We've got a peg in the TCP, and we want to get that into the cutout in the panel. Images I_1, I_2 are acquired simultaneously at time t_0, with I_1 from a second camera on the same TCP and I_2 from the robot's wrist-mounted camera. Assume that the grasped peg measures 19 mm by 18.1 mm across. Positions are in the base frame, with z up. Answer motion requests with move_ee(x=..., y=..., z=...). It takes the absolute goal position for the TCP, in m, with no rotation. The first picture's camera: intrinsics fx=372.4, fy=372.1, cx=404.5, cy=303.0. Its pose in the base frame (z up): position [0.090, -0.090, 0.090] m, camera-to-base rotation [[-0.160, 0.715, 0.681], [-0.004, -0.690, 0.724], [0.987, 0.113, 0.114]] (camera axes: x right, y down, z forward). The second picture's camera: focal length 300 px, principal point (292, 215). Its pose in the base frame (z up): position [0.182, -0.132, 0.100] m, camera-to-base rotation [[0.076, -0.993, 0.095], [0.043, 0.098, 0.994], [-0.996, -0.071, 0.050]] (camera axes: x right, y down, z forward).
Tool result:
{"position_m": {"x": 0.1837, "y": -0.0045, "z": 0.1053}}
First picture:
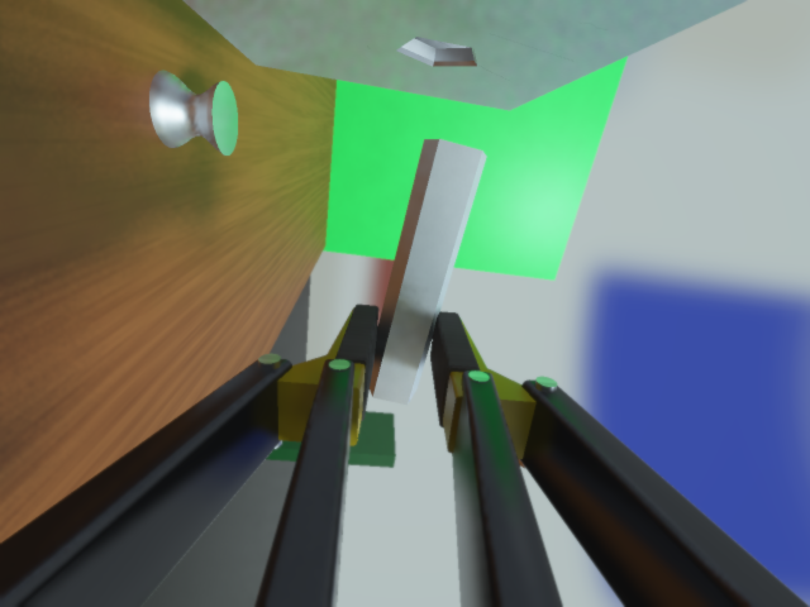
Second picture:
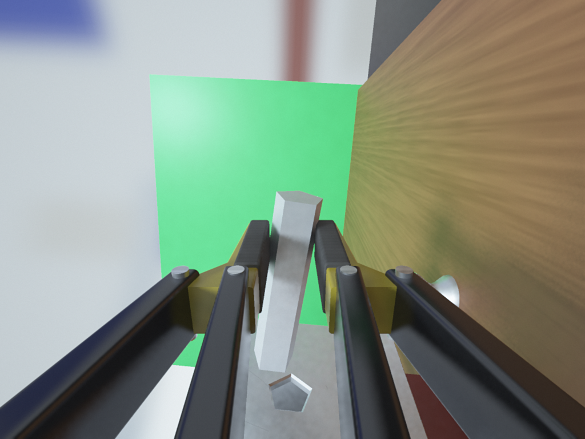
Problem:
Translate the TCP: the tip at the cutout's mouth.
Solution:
move_ee(x=0.1643, y=0.0041, z=0.0963)
